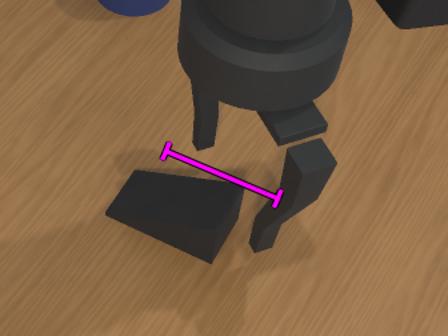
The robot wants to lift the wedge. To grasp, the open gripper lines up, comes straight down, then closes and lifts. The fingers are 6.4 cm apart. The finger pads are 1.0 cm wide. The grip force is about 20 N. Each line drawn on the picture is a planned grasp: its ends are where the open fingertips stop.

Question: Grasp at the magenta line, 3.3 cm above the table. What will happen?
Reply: The fingers miss it, and close on air.
